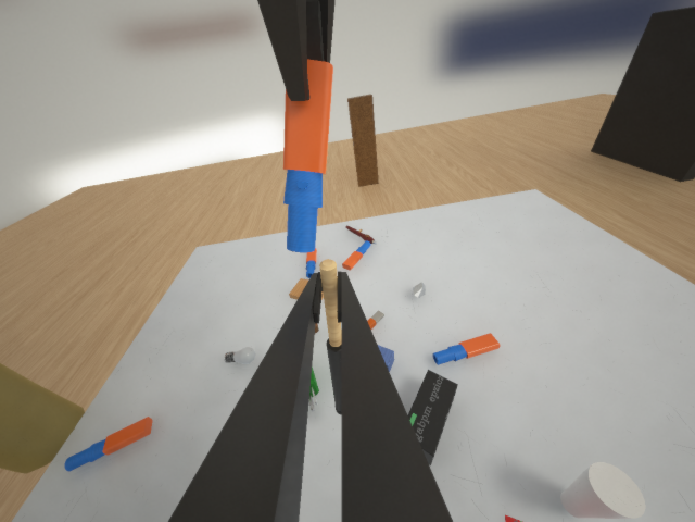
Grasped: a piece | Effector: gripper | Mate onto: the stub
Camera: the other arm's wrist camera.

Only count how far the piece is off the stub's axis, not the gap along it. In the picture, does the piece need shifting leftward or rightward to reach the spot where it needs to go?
It needs shifting rightward.
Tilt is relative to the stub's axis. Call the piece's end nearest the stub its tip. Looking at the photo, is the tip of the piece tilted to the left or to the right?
To the left.
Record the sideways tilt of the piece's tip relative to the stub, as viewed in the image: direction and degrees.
Left, 11.5°
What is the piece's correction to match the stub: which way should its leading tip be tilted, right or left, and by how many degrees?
Right, 11.5 degrees
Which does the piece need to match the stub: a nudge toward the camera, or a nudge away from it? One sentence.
It needs a nudge toward the camera.
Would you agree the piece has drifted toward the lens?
No
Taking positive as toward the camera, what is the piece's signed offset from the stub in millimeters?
-9.5 mm
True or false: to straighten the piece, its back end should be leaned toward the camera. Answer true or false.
true
